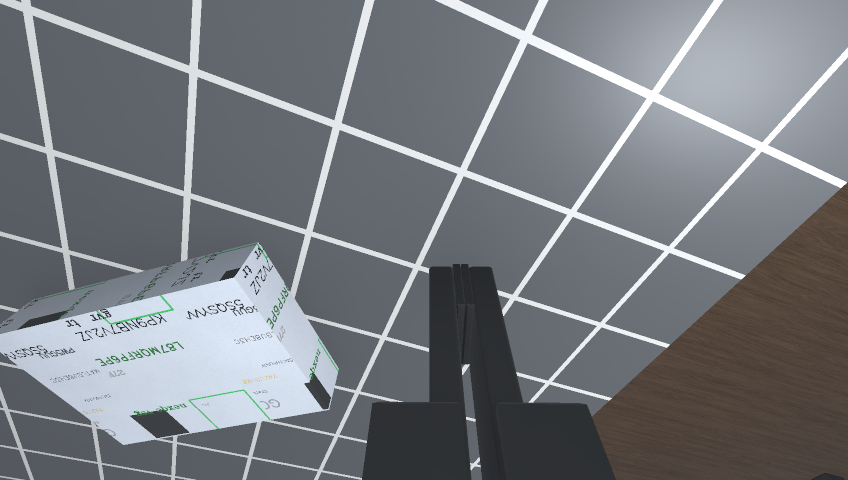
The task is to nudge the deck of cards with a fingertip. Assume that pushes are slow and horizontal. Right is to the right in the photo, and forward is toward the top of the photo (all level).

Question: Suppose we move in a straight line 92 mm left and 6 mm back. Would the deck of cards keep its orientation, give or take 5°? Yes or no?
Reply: No
